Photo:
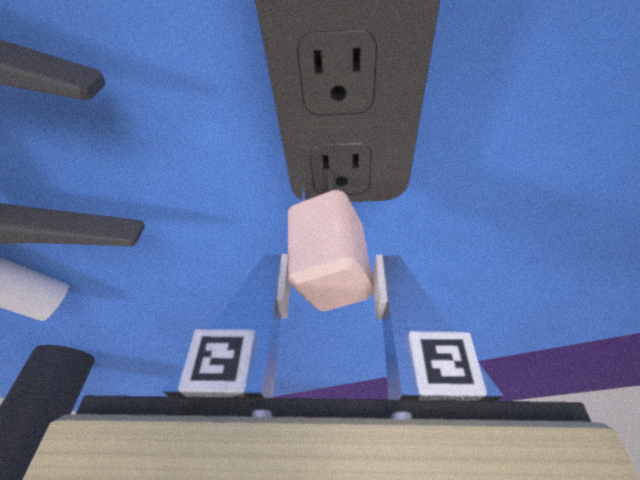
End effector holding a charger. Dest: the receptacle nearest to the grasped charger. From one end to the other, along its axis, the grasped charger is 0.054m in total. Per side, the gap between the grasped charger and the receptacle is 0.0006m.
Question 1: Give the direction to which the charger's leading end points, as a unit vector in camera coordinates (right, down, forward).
[-0.07, -0.76, 0.65]

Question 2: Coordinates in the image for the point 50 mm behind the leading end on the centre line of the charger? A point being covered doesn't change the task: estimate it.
(332, 282)

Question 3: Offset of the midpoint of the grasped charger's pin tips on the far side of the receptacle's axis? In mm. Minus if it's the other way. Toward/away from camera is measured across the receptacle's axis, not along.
10.2

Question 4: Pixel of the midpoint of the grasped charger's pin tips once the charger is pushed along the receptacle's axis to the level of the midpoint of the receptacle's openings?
(323, 188)

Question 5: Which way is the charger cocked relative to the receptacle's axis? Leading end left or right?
Left

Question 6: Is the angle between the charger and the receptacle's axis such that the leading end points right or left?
Left

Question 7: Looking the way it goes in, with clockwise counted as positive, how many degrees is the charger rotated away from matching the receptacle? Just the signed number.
-20.2

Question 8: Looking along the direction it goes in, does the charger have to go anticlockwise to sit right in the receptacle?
No

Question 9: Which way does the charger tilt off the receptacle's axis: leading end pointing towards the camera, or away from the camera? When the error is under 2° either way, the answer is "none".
none

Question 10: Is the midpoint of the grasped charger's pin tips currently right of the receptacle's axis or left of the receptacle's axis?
Left

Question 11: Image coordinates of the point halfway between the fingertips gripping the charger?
(331, 264)

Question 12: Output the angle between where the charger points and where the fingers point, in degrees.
5.0°

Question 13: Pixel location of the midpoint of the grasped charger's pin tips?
(323, 190)
